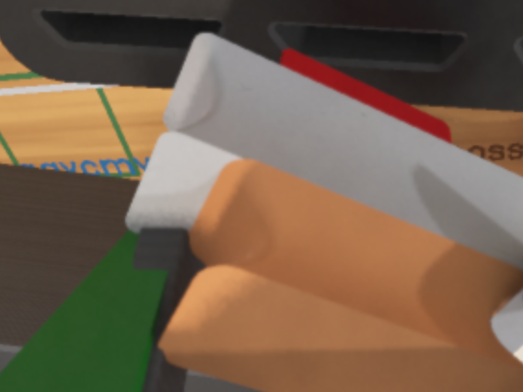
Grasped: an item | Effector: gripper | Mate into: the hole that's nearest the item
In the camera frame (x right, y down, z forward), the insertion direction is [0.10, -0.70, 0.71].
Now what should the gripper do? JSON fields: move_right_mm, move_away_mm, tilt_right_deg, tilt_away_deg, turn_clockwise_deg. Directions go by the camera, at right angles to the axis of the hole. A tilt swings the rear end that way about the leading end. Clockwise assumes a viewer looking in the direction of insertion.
{"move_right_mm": -0.8, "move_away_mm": -4.8, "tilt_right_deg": -5, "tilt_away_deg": 1, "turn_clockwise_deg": -28}
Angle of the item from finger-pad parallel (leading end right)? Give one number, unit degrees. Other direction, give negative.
0
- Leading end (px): (363, 96)
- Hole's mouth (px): (367, 47)
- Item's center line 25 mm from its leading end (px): (361, 194)
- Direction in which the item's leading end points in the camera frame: [0.02, -0.70, 0.71]
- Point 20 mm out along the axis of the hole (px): (355, 114)
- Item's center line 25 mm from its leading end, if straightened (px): (346, 193)
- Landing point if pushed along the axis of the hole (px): (368, 72)
